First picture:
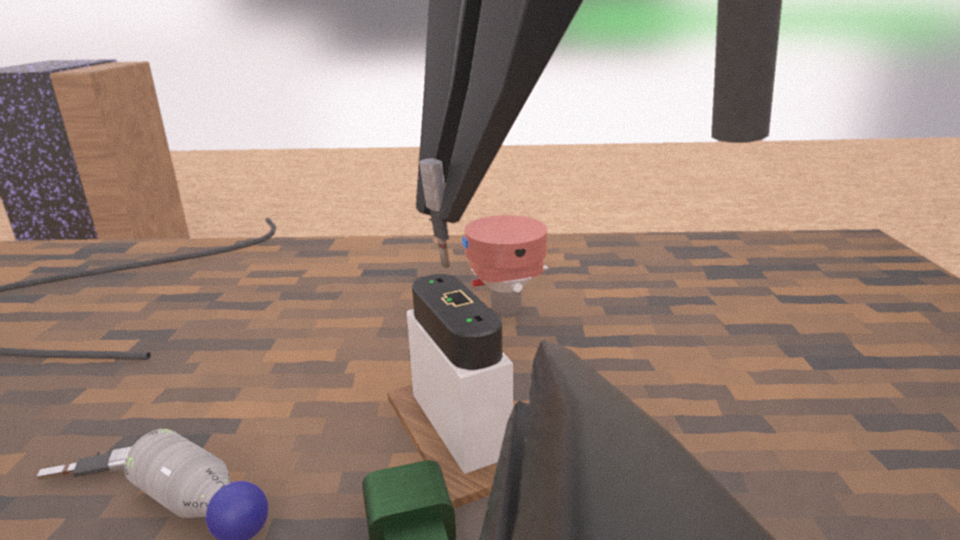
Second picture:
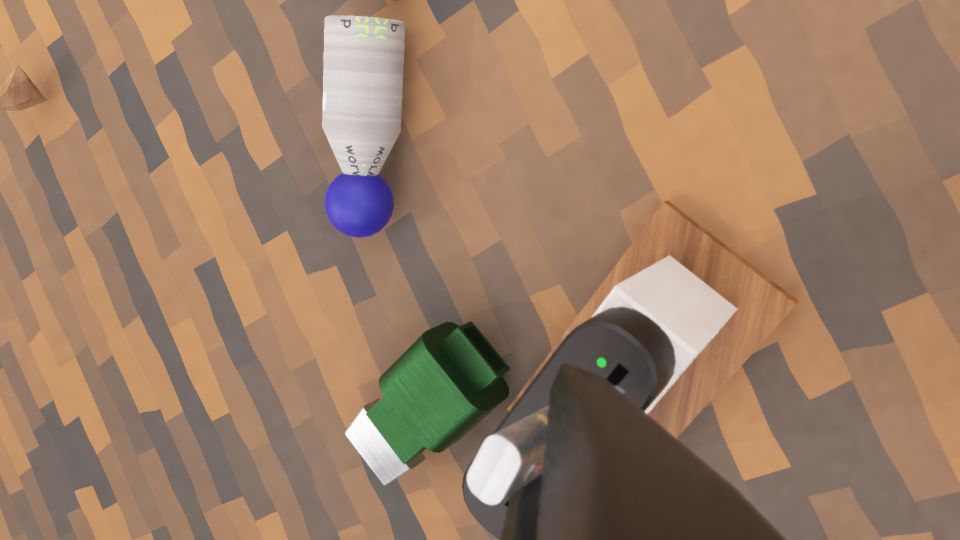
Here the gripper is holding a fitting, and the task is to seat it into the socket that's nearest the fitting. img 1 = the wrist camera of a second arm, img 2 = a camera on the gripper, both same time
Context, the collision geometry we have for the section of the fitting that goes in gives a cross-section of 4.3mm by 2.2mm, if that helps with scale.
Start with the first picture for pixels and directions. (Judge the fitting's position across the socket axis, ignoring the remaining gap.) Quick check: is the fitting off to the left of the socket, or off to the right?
It's off to the right.
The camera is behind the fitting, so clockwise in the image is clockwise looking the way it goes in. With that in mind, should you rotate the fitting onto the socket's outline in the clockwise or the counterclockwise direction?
Rotate it in the clockwise direction.
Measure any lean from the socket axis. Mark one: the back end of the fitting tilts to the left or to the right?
left
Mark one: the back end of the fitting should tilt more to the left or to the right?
right
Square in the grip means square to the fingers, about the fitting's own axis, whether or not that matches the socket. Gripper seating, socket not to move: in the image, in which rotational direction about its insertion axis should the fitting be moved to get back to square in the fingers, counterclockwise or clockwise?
Counterclockwise
